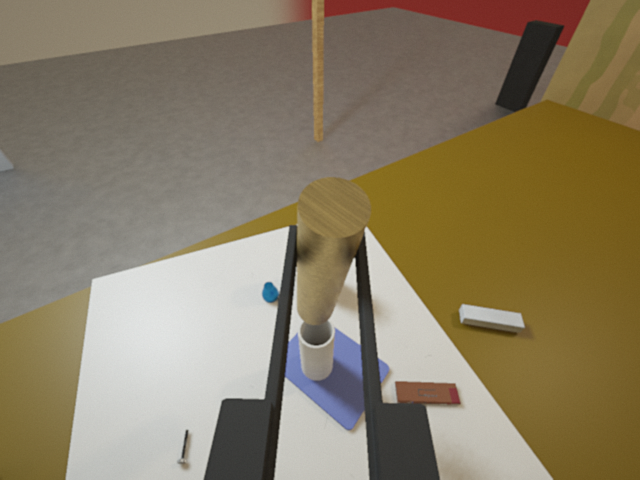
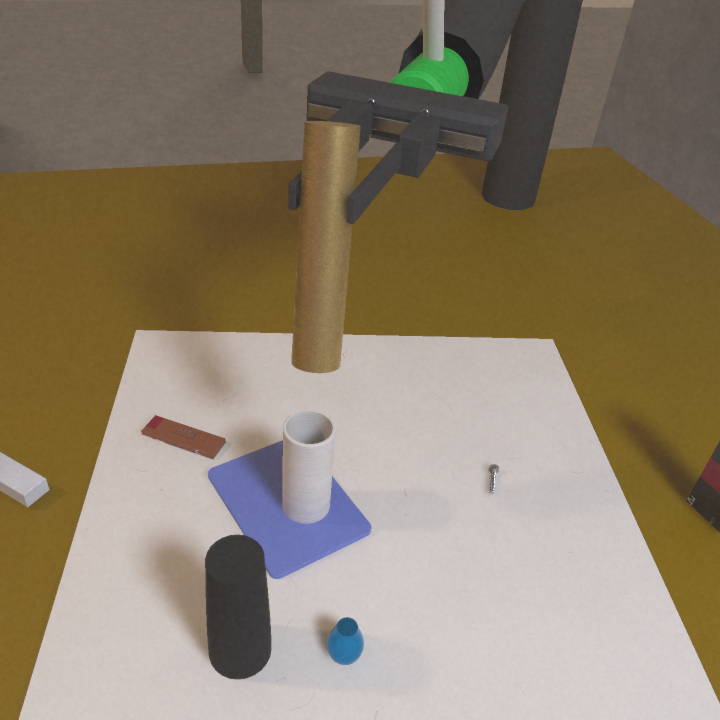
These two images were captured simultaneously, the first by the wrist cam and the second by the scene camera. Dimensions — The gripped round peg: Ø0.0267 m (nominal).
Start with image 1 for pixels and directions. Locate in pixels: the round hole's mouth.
(316, 330)

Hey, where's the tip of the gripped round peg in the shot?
(315, 306)

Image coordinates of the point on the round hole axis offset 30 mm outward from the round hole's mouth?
(316, 310)

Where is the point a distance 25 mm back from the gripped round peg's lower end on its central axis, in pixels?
(317, 294)

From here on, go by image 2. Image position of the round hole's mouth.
(309, 427)

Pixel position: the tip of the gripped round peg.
(315, 363)

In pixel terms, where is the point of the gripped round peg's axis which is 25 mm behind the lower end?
(318, 319)

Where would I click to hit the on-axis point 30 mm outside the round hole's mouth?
(311, 388)

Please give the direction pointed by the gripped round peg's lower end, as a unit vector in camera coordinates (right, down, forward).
[-0.08, 0.92, 0.39]

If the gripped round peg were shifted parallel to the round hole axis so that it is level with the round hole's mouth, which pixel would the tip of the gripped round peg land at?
(313, 422)

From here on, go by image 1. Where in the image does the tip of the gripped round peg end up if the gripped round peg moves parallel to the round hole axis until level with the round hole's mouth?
(315, 335)

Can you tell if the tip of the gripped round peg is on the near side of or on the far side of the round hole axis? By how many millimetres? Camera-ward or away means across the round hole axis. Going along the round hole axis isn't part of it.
near side, 4.9 mm

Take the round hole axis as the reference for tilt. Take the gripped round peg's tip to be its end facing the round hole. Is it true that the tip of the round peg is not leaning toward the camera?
Yes

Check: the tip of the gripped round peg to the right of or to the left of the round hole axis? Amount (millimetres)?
left, 0.5 mm

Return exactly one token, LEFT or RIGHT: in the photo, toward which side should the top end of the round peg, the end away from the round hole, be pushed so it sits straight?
LEFT
